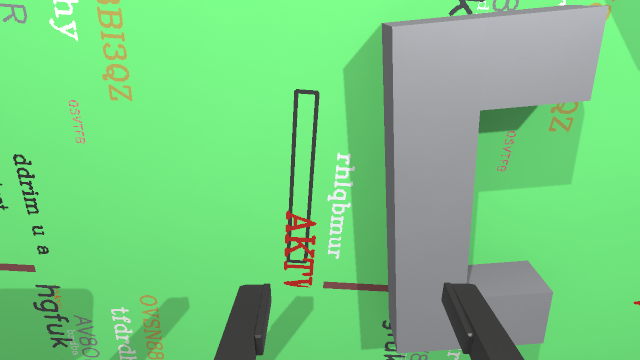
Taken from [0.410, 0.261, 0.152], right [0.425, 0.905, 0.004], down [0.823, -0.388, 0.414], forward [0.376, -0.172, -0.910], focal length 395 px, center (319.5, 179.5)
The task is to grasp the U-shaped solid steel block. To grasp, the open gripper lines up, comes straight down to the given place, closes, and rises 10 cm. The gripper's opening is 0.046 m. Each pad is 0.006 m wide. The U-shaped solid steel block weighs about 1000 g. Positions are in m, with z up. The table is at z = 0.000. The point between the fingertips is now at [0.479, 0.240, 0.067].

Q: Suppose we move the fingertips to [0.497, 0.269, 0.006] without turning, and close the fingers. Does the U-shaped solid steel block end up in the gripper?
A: Yes.

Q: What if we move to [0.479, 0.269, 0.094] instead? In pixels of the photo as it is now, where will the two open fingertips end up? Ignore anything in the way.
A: [384, 331] and [618, 329]
